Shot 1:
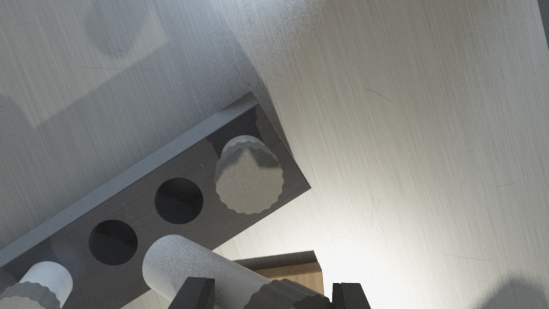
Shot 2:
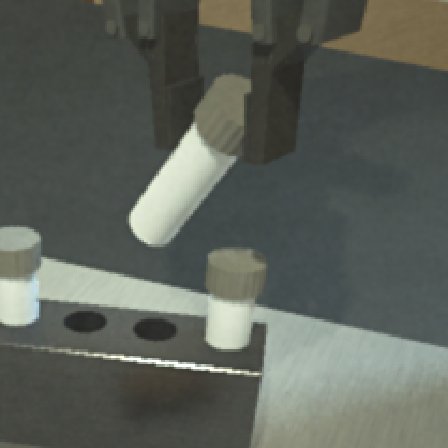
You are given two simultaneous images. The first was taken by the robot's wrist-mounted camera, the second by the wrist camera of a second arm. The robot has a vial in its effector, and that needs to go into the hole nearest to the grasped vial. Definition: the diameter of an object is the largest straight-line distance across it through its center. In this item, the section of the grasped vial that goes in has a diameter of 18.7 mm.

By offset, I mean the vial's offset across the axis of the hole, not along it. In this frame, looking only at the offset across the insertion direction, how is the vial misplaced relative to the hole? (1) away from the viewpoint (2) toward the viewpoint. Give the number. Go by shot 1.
1
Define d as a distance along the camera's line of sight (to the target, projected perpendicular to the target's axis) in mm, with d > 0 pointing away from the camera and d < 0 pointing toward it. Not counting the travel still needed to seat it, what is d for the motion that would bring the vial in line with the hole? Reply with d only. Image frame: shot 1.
-6.3
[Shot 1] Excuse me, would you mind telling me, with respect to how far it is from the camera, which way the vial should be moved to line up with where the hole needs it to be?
Nearer the camera
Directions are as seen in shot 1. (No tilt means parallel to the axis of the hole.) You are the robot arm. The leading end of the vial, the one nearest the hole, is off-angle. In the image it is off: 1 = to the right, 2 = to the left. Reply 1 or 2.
2
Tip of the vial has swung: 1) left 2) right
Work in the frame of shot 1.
1
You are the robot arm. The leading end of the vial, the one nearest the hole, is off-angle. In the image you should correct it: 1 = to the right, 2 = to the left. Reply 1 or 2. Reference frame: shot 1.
1
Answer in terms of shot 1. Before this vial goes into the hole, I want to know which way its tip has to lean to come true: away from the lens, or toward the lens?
Toward the lens
